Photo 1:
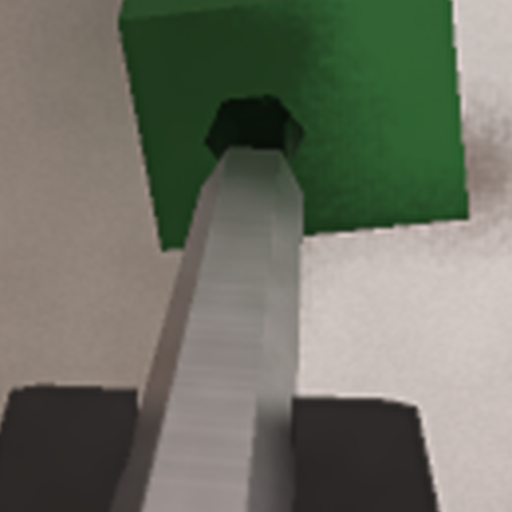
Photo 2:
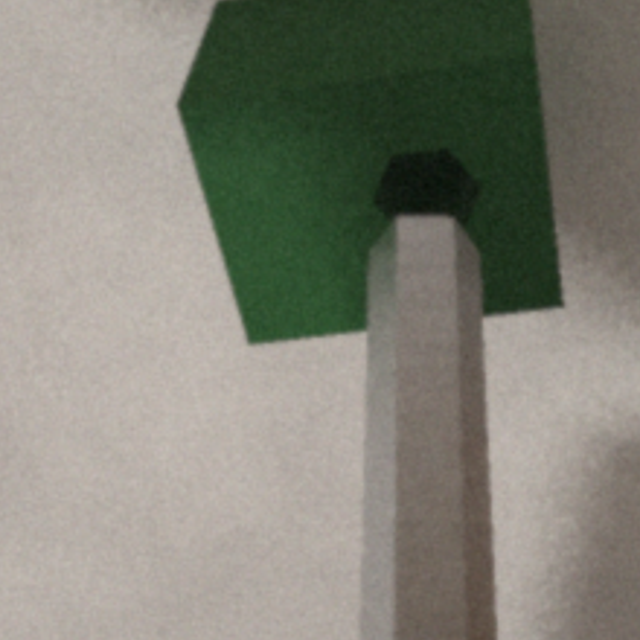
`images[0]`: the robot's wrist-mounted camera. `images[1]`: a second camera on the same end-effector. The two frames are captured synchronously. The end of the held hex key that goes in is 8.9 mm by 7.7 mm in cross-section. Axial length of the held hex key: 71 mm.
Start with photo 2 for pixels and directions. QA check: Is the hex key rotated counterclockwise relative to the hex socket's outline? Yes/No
No
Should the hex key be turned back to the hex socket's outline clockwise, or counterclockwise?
counterclockwise
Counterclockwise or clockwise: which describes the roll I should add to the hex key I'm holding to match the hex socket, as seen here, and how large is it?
Counterclockwise, 11°.
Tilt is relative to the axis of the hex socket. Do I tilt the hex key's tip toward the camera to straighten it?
No.
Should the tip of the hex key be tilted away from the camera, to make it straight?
Yes
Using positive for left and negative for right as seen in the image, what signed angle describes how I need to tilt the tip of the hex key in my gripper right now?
-2°
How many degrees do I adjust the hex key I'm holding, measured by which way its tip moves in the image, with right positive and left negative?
2°
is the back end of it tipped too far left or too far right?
right
